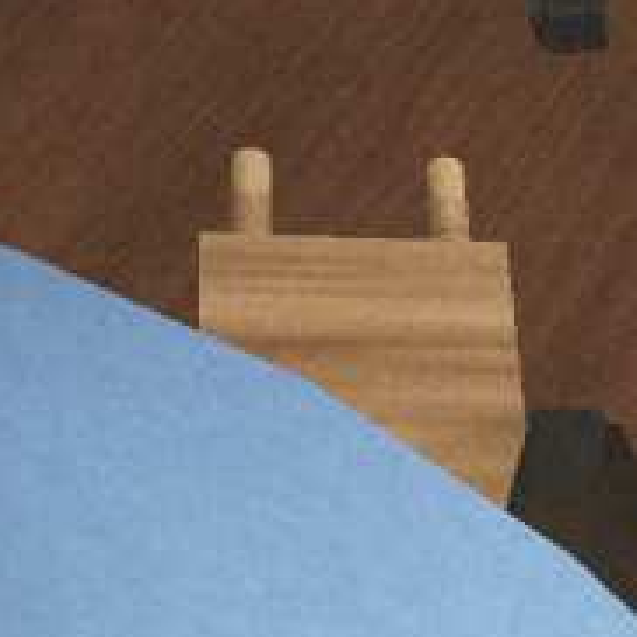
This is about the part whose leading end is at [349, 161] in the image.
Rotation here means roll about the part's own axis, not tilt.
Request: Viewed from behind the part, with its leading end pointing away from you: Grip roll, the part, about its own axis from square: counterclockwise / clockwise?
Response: Clockwise
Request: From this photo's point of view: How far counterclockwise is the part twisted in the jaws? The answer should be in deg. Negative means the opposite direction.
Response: -11.5
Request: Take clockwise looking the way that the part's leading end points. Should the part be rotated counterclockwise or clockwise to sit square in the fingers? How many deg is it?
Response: Counterclockwise, 11.5°
